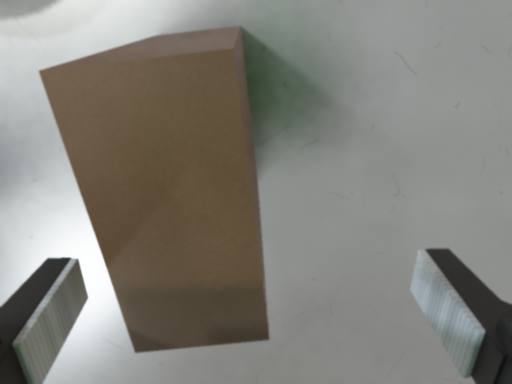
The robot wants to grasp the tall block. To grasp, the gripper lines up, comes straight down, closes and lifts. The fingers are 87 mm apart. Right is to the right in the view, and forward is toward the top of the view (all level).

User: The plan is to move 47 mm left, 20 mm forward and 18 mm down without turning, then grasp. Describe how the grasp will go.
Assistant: A finger hits the tall block on the way in.

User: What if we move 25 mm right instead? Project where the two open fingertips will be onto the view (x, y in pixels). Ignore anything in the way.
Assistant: (178, 276) and (504, 268)

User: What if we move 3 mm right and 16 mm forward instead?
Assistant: (84, 226) and (436, 218)
